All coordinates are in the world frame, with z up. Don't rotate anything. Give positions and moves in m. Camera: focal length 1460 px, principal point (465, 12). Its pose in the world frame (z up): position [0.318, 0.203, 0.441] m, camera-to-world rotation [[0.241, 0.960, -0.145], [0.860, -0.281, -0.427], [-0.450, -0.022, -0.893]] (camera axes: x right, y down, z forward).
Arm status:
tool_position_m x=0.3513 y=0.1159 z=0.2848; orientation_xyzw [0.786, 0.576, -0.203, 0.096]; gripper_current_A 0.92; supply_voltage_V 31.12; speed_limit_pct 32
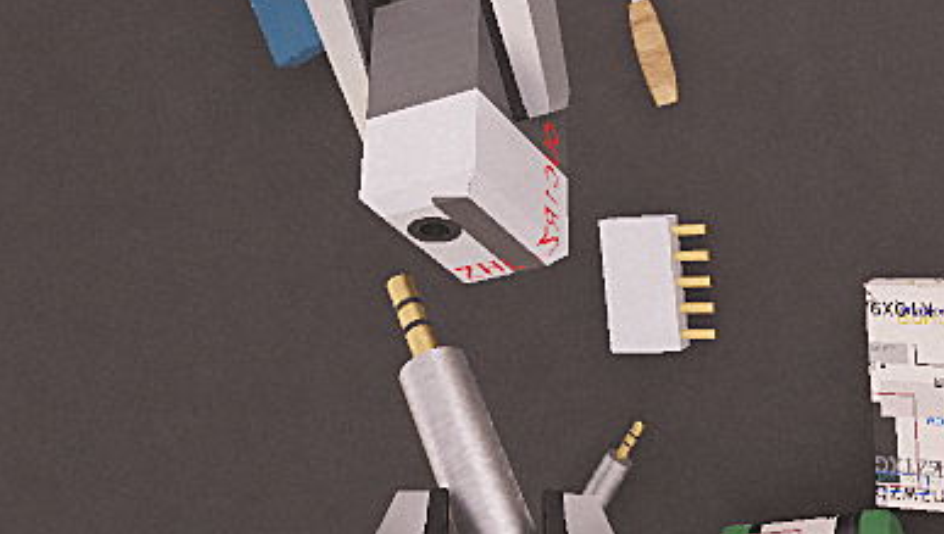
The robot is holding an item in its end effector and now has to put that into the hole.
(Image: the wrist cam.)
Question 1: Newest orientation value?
[0.786, 0.576, -0.203, 0.096]

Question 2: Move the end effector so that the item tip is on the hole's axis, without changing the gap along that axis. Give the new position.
x=0.3507 y=0.1220 z=0.2858
